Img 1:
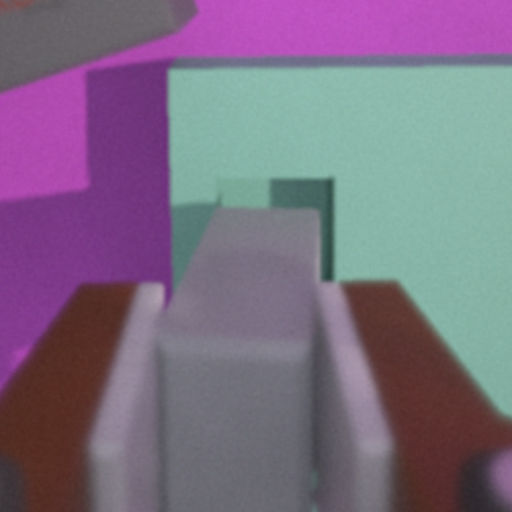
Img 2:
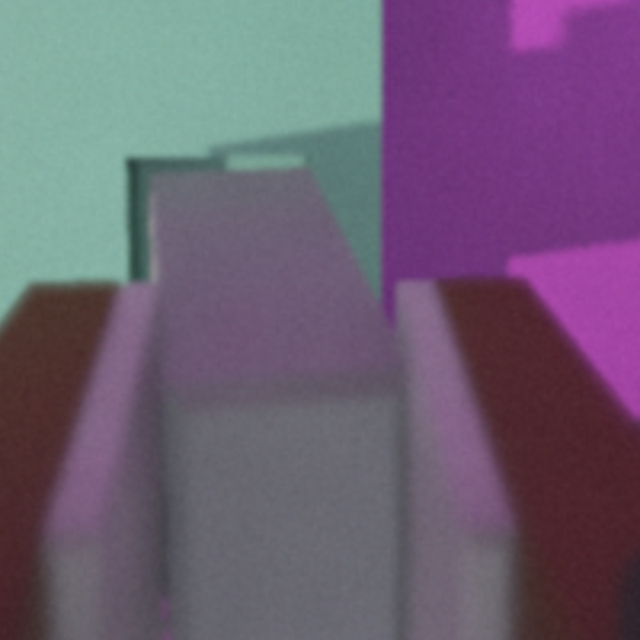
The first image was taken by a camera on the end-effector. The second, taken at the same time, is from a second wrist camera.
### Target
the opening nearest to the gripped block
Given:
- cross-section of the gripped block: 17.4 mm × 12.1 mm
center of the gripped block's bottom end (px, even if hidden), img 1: (269, 275)
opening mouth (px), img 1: (276, 255)
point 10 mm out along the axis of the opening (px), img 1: (281, 289)
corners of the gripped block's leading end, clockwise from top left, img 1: (226, 211), (311, 214), (311, 338), (228, 333)
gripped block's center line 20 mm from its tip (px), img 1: (251, 359)
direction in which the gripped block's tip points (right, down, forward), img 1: [0.13, -0.12, 0.98]
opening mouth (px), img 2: (218, 276)
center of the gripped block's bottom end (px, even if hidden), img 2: (230, 275)
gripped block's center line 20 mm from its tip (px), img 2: (260, 407)
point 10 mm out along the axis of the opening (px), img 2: (212, 332)
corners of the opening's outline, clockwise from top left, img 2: (125, 156), (308, 155), (310, 392), (131, 394)
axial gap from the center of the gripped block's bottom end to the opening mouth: 2.9 mm
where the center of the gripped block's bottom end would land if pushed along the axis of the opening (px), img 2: (231, 260)
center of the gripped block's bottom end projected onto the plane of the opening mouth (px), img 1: (268, 265)

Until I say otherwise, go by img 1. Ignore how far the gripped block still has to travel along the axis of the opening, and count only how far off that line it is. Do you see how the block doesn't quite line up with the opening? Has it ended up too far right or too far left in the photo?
It's ended up too far left.

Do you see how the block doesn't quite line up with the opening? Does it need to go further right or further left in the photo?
It needs to go further right.

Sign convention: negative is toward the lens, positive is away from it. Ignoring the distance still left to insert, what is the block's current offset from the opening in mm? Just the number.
1.2

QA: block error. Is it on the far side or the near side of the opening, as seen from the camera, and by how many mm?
Far side, 1.2 mm

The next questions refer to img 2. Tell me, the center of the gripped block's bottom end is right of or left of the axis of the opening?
right

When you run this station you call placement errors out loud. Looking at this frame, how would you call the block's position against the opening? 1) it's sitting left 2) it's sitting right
2

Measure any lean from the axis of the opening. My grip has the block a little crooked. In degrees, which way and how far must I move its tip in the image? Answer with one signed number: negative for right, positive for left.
-7°
